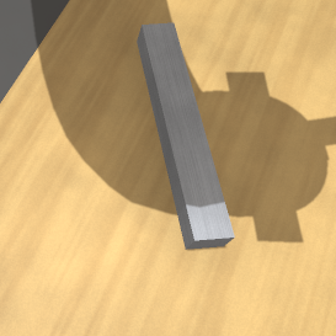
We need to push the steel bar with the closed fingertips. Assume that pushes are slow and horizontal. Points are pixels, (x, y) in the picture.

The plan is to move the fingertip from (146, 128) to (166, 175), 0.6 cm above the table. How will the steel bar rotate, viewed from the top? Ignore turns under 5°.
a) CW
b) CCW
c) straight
c
